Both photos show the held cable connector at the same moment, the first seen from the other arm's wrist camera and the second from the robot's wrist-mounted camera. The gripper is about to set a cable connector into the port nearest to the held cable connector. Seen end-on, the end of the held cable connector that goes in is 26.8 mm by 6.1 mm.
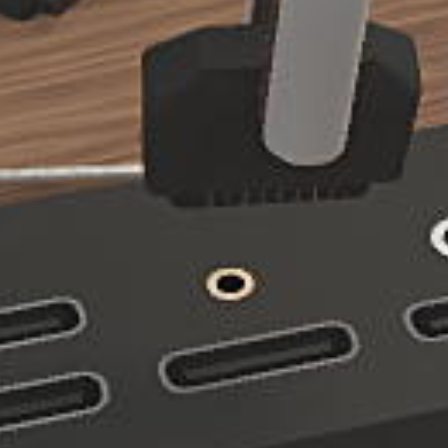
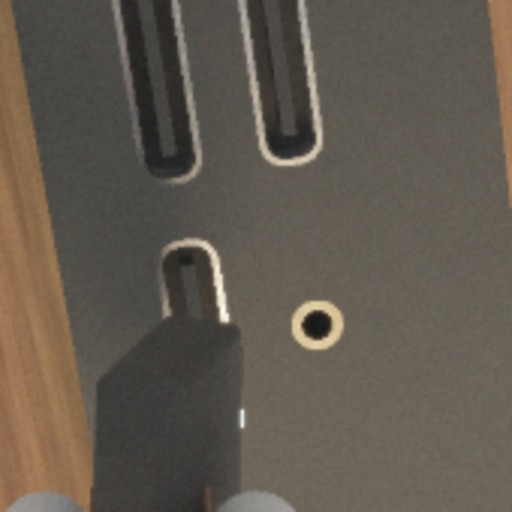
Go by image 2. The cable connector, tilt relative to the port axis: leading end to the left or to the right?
Right

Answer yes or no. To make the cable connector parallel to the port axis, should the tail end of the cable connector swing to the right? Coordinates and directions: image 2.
Yes

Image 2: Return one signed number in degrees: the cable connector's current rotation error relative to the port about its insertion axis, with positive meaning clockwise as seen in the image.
9

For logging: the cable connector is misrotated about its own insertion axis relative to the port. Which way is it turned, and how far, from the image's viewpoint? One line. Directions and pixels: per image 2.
clockwise 9 degrees

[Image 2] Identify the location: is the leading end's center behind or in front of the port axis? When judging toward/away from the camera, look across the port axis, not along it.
Behind

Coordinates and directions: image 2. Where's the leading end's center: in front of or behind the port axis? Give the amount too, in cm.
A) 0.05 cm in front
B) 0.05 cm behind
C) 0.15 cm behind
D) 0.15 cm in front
C
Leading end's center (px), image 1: (268, 184)
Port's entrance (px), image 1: (259, 356)
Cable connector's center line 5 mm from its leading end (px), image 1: (270, 165)
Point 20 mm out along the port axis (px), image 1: (258, 251)
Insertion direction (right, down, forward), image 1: [0.01, 0.77, 0.63]
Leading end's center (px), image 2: (216, 436)
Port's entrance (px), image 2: (200, 343)
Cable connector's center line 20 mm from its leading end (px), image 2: (163, 503)
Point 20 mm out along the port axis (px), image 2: (208, 392)
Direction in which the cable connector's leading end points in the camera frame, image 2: [0.32, -0.27, 0.91]
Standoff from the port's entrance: 3.14 cm
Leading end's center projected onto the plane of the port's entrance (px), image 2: (202, 354)
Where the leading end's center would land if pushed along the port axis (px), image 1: (269, 354)
